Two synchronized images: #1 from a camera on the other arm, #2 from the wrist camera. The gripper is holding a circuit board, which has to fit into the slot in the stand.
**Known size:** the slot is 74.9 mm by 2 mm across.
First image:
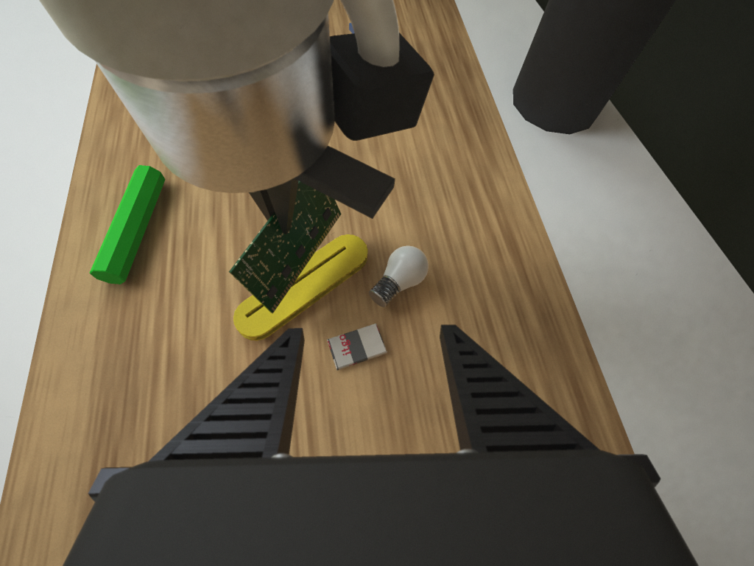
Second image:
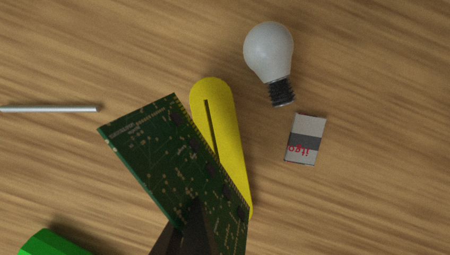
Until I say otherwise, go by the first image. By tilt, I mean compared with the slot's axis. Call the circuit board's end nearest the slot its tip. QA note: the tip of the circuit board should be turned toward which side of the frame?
Left
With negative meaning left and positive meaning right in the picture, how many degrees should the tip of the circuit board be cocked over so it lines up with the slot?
-14°
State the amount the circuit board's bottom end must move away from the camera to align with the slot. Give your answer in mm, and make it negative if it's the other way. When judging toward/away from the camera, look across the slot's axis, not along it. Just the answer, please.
-3.7
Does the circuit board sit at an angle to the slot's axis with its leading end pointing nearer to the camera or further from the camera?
Nearer
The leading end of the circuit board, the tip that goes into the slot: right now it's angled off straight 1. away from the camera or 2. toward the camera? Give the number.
2
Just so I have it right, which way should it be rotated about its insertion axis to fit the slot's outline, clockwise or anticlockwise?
Clockwise
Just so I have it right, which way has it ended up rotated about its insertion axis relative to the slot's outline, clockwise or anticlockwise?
Anticlockwise
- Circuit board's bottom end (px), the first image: [307, 261]
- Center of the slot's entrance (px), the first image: [298, 280]
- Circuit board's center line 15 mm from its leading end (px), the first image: [298, 246]
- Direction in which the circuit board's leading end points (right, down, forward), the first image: [0.22, 0.49, 0.85]
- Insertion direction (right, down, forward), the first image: [-0.05, 0.44, 0.90]
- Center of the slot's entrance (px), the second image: [218, 161]
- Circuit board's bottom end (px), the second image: [214, 154]
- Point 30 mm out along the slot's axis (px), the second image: [215, 184]
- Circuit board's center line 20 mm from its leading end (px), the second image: [202, 177]
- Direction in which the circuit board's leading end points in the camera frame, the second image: [0.19, -0.36, 0.91]
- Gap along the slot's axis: 14.2 mm
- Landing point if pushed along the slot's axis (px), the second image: [215, 147]
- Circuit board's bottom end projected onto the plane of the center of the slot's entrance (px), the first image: [310, 272]
